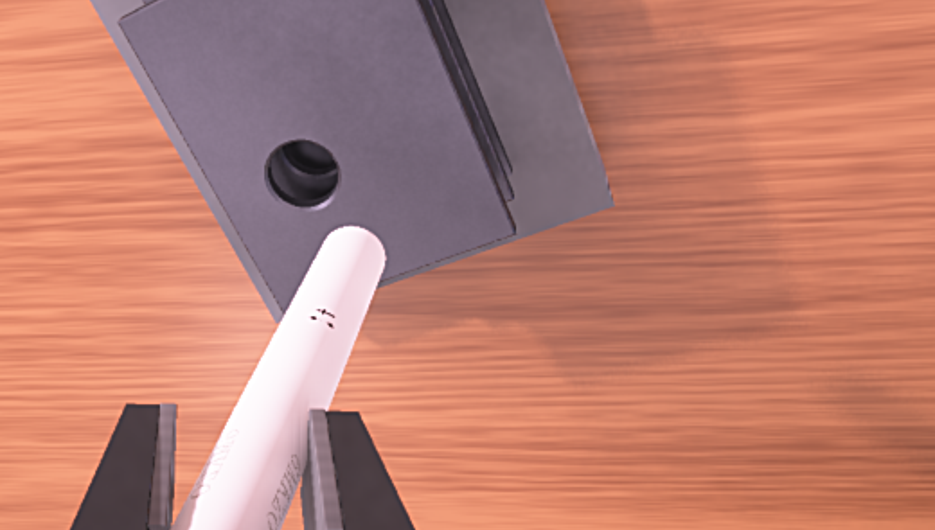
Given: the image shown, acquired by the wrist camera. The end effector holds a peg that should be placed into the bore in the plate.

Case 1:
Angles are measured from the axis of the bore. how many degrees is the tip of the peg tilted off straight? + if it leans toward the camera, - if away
-2°
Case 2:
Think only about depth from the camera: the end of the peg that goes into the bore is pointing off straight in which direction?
Away from the camera
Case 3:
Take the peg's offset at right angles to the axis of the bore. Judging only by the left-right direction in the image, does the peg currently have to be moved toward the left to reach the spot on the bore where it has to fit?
Yes
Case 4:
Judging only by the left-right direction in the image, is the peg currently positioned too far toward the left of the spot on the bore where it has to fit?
No
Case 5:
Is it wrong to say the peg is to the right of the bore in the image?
No
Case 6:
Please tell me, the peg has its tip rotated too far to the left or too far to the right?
Too far to the right.
